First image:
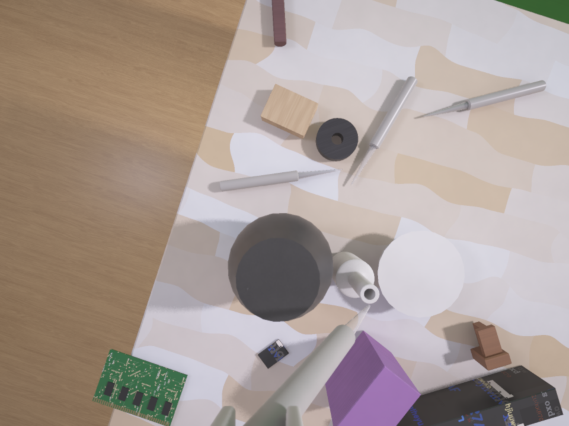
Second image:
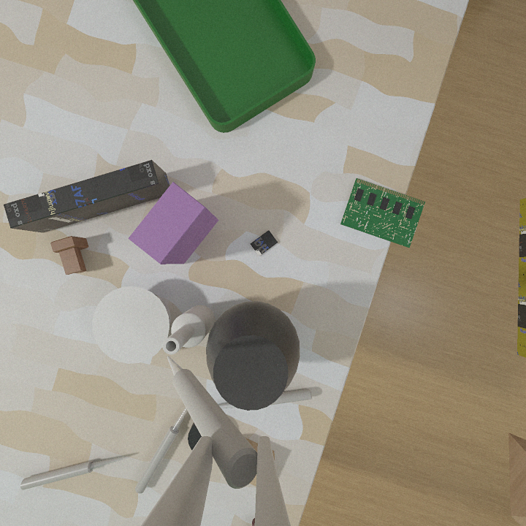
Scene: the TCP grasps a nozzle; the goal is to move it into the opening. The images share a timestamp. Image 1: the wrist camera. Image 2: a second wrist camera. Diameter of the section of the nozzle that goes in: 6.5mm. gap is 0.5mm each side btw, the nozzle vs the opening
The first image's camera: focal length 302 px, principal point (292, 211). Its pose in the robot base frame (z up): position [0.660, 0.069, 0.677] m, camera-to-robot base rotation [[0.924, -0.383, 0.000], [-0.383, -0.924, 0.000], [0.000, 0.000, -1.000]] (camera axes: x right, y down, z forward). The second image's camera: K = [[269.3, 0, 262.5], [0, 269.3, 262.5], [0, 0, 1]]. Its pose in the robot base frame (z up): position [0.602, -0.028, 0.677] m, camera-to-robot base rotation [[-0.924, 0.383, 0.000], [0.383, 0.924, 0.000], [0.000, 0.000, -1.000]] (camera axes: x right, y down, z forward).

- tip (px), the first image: (369, 305)
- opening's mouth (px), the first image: (369, 294)
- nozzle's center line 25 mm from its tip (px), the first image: (355, 322)
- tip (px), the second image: (168, 357)
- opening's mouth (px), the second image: (170, 346)
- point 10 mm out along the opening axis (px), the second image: (165, 350)
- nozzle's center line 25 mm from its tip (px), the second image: (176, 369)
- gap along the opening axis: 23.0 mm
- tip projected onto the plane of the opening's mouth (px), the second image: (179, 345)
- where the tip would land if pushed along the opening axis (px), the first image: (359, 294)

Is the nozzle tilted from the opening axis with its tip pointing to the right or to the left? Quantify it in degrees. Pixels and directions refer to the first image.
29° right

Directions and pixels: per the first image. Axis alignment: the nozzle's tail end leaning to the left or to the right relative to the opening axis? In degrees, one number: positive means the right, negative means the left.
-29

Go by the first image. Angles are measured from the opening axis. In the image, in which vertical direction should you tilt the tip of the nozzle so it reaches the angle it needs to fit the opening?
Down

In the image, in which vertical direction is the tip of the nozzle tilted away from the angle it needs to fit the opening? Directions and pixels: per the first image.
Up

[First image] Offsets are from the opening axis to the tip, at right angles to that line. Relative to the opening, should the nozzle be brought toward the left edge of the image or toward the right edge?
It should be brought toward the right edge.

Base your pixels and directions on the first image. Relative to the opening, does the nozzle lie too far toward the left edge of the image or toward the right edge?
It lies too far toward the left edge.

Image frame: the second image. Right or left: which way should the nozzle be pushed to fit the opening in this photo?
It should be pushed to the left.

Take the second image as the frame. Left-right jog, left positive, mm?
6.2 mm
